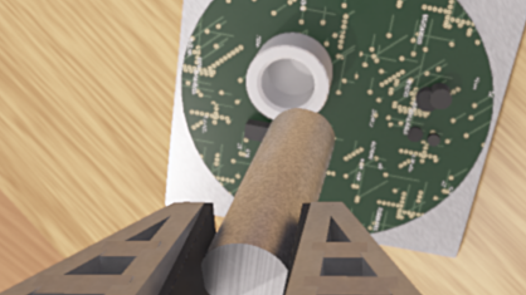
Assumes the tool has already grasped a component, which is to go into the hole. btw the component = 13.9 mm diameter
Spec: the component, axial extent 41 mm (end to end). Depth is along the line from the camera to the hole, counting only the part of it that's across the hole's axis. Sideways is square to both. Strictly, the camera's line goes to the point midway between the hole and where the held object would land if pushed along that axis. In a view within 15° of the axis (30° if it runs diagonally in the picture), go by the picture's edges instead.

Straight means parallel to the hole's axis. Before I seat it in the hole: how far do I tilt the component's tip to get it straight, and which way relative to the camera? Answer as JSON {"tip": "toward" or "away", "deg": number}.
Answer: {"tip": "away", "deg": 7}
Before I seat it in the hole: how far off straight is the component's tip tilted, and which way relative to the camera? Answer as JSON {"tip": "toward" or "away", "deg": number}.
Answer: {"tip": "toward", "deg": 7}
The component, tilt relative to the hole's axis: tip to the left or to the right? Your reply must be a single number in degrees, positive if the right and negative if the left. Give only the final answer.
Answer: 2
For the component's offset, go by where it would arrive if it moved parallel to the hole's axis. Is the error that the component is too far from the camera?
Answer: No
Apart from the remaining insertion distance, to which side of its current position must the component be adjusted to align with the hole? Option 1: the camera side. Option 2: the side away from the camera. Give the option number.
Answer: 2
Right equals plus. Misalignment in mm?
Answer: 7.4 mm
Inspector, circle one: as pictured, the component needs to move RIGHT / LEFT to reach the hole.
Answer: Left
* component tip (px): [301, 137]
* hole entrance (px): [287, 85]
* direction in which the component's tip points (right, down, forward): [0.11, -0.45, 0.88]
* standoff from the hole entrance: 44.8 mm
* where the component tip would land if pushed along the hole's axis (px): [322, 67]
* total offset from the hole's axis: 11.4 mm
